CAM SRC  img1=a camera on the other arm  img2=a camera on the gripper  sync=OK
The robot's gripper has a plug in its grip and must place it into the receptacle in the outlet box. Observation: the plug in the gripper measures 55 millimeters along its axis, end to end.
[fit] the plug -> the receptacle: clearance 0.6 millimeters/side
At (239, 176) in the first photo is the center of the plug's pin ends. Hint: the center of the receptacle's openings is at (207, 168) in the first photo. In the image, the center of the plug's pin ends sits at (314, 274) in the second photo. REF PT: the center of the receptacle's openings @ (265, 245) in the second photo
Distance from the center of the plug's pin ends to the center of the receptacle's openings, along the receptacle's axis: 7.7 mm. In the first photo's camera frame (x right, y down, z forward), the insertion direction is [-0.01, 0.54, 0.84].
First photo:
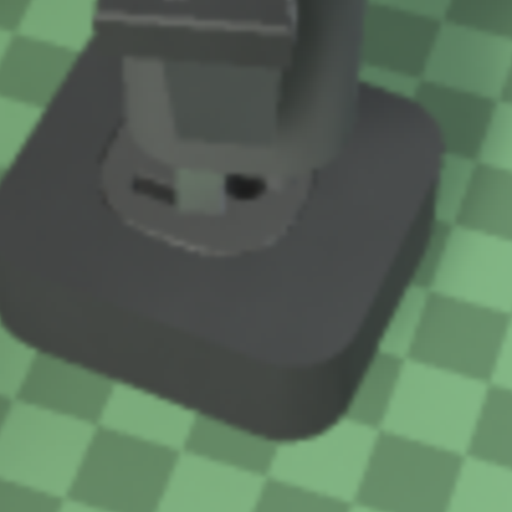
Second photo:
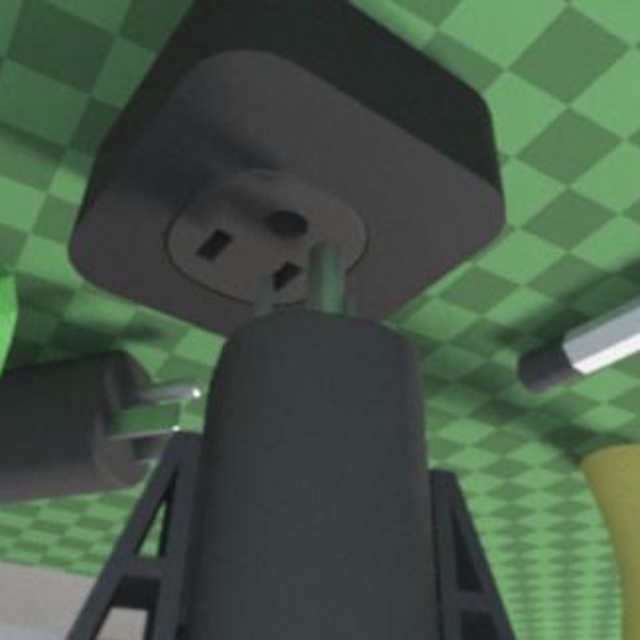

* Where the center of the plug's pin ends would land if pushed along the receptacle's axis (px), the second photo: (316, 234)
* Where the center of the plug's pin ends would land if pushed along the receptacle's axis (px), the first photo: (238, 209)

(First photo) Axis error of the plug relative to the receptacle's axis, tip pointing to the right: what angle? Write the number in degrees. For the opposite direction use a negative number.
0
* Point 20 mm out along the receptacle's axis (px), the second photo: (254, 355)
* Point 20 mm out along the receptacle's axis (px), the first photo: (208, 81)
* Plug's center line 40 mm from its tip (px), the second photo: (305, 550)
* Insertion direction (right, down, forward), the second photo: [0.01, -0.80, 0.60]

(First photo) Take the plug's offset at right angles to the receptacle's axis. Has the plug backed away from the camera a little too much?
No

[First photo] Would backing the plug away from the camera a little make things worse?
No
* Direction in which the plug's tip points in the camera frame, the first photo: [0.00, 0.53, 0.85]

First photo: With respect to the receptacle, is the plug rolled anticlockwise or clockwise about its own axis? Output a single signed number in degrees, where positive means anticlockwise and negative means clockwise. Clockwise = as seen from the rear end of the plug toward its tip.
19

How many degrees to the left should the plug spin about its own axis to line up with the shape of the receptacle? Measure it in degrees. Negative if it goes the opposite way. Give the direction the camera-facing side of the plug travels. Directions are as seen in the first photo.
19

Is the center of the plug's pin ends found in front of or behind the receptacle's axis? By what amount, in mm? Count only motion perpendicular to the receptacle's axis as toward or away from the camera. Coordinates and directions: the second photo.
In front, 3.6 mm
